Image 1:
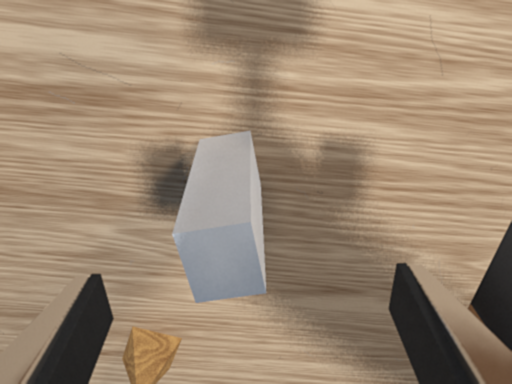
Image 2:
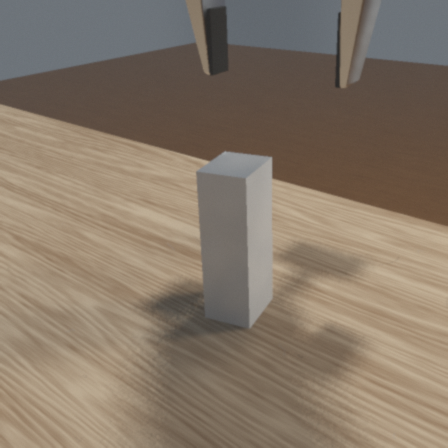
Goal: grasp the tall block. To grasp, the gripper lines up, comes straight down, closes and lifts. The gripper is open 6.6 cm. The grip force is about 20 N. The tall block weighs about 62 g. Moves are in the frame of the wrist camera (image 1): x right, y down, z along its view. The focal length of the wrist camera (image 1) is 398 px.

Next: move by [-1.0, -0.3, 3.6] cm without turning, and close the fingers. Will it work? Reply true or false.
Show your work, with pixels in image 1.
Open fingertips: [117, 258] and [321, 251]
Their height above the table: 8.9 cm
Way in: clear.
Between the pads: nothing. They close 0.5 cm short of it.
Answer: false
